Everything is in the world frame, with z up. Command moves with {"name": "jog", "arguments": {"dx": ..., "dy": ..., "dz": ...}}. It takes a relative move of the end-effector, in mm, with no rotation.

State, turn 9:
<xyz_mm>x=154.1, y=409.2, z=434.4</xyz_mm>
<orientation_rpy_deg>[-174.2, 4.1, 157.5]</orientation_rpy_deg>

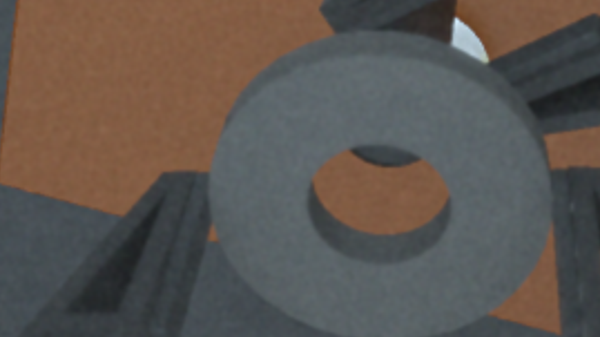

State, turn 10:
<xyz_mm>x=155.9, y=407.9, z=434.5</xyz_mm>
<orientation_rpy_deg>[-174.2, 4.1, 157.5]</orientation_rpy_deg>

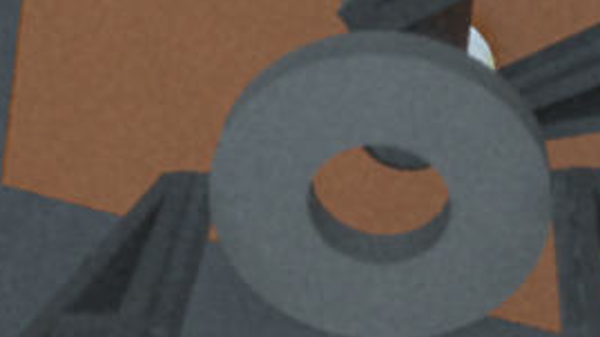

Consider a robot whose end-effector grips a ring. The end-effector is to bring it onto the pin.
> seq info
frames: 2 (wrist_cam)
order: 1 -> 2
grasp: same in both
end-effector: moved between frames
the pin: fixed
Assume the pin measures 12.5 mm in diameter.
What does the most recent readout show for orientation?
[-174.2, 4.1, 157.5]
